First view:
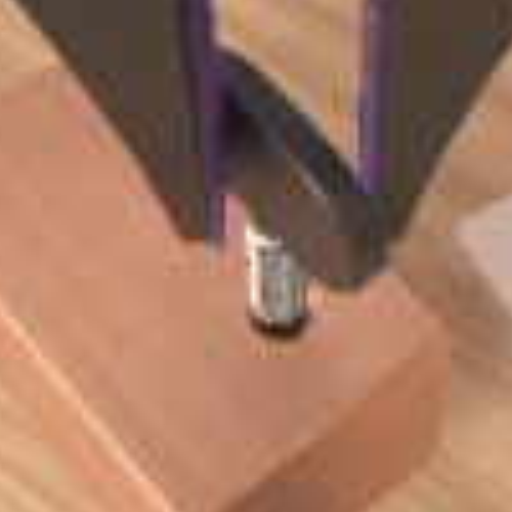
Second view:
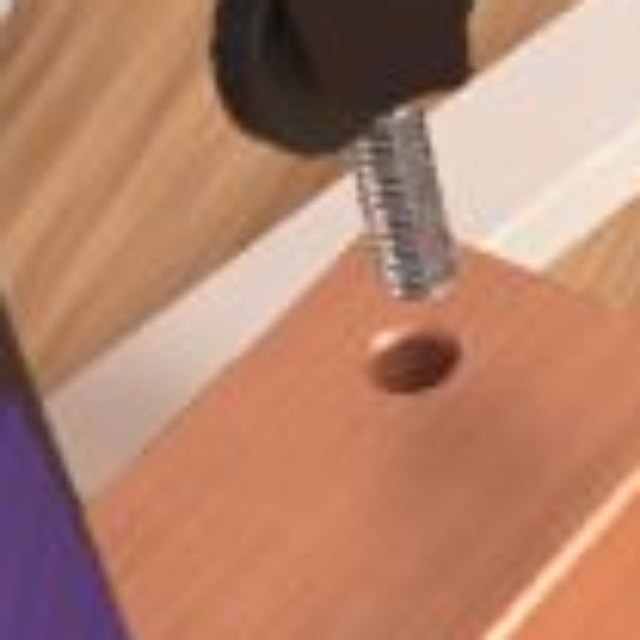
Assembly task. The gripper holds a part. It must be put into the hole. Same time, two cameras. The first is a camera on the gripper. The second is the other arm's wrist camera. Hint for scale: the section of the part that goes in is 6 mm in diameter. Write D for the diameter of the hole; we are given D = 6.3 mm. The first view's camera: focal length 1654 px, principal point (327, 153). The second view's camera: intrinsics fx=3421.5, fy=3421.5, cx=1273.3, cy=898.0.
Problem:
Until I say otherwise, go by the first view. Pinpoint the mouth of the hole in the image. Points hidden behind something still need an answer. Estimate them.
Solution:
(282, 310)

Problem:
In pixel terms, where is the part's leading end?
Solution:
(278, 295)

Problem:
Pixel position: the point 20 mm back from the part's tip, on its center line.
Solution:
(279, 199)

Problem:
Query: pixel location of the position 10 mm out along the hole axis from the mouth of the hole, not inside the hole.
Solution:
(279, 264)

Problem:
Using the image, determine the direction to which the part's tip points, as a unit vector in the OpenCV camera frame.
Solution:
[-0.03, 0.50, 0.87]

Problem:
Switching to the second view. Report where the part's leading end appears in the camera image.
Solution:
(419, 276)

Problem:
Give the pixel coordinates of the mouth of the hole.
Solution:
(411, 358)

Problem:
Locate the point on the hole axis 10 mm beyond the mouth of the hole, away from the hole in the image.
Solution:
(382, 260)

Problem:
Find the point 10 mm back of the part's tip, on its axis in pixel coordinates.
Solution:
(394, 170)

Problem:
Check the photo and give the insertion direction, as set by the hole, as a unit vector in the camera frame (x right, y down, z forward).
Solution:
[0.01, 0.59, 0.81]

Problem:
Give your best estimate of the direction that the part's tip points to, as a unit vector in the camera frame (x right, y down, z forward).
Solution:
[-0.01, 0.63, 0.78]

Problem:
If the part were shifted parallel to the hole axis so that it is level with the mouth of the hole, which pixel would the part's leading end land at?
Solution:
(440, 351)

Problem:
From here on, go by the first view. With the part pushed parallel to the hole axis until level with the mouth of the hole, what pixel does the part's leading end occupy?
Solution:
(280, 330)

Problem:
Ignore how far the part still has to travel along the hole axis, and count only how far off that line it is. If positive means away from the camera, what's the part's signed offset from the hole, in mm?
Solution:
-2.2 mm

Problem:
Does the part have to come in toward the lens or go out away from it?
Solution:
out

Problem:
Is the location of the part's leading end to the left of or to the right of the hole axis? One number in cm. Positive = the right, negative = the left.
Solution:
-0.03

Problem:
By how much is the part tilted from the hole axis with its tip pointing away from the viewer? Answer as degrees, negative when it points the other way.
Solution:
+2

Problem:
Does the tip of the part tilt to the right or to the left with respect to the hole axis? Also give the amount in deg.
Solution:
left, 2 degrees

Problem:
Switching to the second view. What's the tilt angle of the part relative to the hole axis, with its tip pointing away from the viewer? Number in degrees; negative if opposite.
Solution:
-2

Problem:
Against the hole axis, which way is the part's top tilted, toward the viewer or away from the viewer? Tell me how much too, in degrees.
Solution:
away, 2 degrees
